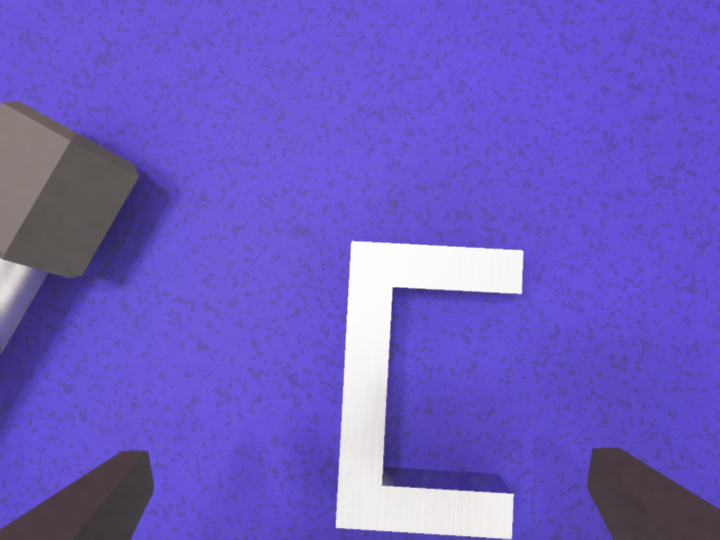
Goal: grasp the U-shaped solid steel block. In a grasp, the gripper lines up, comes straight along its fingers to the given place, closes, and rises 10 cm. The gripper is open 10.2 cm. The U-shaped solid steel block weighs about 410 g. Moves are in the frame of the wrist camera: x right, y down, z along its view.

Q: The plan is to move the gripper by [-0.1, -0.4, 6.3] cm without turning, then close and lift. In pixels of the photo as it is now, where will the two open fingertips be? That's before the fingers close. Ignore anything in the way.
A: [223, 385] and [501, 382]

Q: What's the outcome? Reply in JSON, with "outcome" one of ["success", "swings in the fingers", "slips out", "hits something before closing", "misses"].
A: {"outcome": "success"}

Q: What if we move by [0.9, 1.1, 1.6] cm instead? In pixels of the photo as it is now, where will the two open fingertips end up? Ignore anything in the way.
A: [212, 485] and [594, 482]

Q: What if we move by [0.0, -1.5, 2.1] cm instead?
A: [184, 385] and [552, 382]
